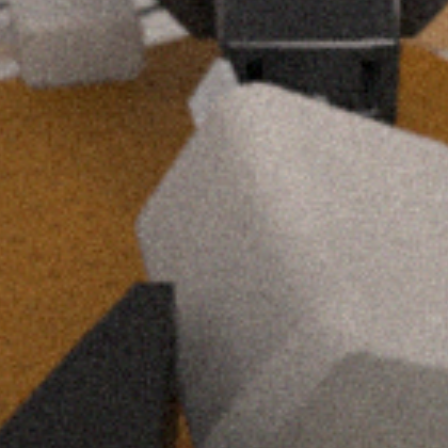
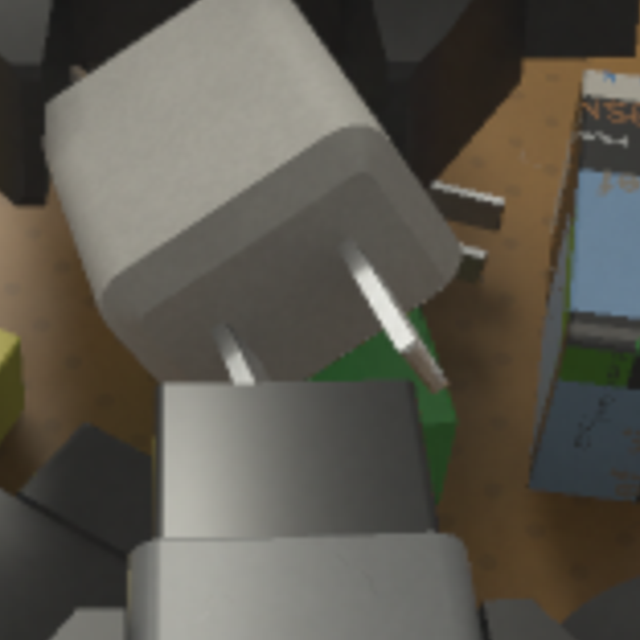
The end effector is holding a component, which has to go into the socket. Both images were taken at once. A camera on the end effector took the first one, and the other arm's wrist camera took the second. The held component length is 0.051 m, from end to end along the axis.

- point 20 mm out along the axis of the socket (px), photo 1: (316, 196)
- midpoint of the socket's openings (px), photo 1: (311, 87)
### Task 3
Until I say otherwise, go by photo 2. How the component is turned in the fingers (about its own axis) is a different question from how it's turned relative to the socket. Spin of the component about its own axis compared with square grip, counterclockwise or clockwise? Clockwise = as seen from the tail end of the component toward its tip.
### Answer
clockwise
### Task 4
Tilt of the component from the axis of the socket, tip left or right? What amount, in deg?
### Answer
14 deg right
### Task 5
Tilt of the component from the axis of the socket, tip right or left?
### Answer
right
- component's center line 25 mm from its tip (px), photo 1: (320, 244)
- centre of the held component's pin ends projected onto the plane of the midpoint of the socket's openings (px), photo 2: (359, 433)
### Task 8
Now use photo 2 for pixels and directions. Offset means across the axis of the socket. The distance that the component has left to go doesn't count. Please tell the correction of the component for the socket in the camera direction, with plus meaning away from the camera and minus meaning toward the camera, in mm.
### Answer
-0.9 mm
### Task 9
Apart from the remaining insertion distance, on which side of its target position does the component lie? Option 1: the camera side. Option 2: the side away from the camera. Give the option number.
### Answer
2
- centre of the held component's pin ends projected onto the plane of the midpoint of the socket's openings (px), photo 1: (257, 88)
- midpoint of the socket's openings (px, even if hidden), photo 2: (282, 433)
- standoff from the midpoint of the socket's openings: 2.0 mm
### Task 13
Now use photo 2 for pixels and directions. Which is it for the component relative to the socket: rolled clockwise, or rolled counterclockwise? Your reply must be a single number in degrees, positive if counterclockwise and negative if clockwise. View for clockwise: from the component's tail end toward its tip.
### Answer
-31
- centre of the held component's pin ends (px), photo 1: (257, 98)
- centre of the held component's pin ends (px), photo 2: (357, 416)
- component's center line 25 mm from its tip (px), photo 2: (263, 240)
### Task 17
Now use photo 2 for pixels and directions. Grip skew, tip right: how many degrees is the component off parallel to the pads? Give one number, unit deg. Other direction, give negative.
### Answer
+14
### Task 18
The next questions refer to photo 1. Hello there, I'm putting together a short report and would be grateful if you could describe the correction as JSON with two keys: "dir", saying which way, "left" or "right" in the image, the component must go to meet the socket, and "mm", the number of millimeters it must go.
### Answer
{"dir": "right", "mm": 6.0}
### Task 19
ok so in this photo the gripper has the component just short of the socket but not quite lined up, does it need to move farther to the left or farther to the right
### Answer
farther to the right
